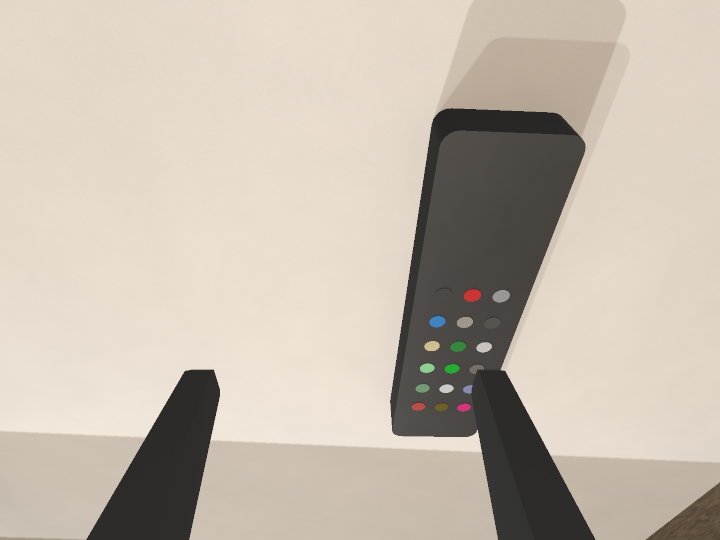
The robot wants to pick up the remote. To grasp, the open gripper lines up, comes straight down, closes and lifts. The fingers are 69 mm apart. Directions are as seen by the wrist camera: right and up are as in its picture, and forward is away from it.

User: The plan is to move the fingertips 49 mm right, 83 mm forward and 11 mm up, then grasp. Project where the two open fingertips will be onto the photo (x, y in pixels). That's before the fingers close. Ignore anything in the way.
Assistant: [384, 310] and [536, 310]

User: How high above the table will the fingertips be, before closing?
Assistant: 10 mm

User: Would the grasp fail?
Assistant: No

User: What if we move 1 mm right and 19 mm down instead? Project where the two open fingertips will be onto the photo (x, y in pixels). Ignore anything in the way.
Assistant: [220, 452] and [477, 452]

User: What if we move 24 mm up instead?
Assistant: [218, 288] and [475, 289]
